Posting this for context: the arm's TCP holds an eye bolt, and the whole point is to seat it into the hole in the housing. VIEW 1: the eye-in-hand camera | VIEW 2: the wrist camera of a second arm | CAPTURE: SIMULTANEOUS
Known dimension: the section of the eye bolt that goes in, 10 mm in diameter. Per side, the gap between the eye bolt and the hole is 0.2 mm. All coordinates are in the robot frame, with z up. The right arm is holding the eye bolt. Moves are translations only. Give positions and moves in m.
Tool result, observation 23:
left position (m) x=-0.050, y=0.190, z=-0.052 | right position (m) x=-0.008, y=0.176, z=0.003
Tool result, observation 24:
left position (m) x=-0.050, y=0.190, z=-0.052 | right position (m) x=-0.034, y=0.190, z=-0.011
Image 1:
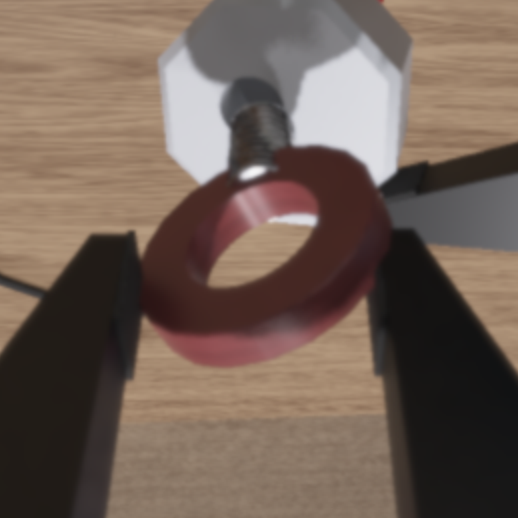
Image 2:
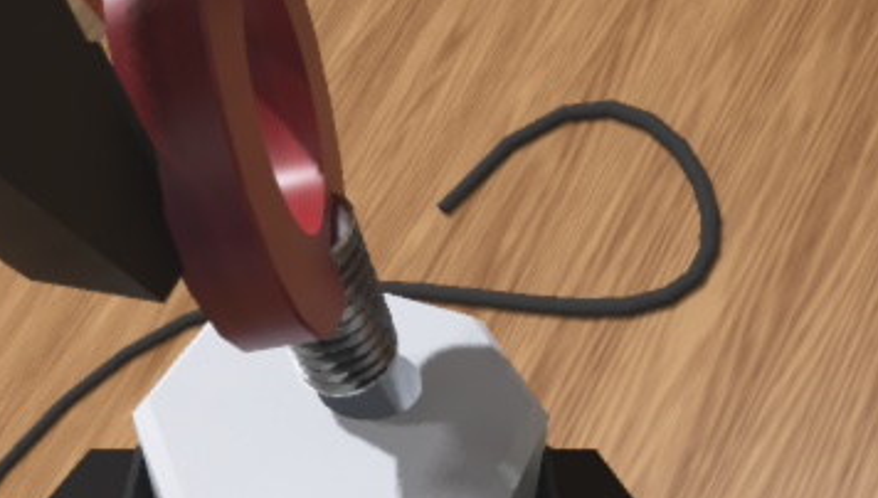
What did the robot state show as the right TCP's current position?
x=-0.034, y=0.190, z=-0.011
